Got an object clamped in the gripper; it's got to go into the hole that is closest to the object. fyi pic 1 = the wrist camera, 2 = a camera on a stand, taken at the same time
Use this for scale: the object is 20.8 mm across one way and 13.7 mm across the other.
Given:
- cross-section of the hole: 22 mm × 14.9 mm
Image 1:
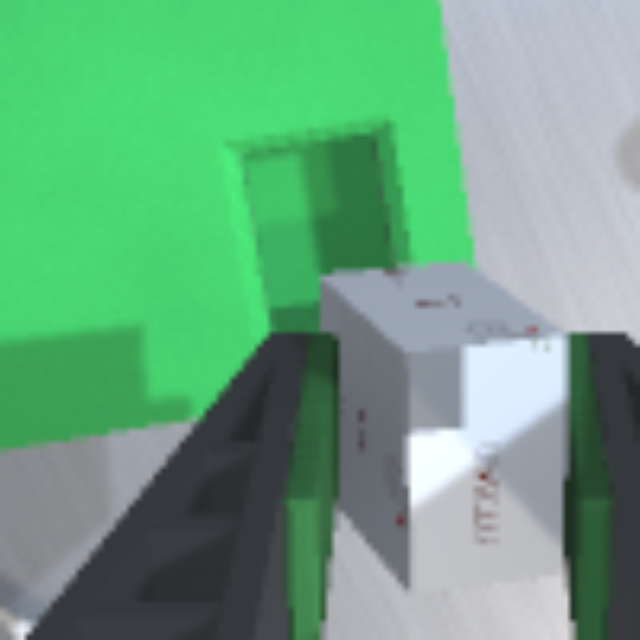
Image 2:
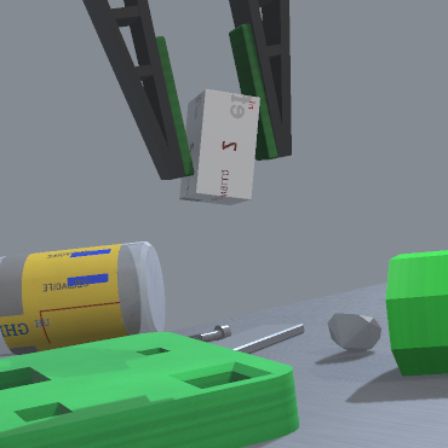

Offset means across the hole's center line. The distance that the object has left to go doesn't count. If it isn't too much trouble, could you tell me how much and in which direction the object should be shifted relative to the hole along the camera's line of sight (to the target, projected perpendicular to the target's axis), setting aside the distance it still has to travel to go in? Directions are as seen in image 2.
1.9 mm toward the camera
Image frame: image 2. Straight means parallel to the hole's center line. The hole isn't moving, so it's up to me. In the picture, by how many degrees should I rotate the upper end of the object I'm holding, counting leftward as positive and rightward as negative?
12°
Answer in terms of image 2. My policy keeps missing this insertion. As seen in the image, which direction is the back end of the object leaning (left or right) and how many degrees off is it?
Right, 12 degrees
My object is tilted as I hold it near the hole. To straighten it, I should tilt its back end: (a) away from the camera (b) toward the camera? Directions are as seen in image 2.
b
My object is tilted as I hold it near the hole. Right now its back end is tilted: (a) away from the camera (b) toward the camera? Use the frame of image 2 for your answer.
a
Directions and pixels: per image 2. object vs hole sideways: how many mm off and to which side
4.0 mm, right
